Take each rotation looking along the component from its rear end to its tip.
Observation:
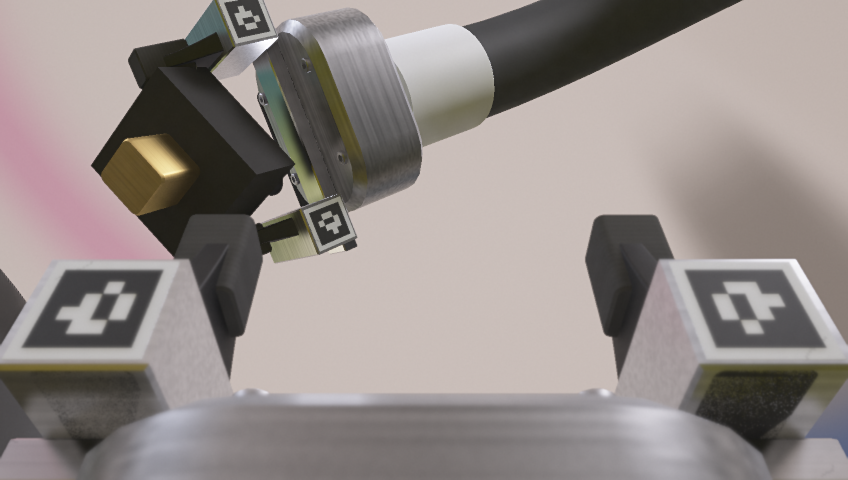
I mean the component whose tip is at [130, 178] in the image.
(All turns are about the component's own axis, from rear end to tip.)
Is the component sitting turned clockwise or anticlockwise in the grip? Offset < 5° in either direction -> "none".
Clockwise
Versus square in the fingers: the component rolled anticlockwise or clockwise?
Clockwise
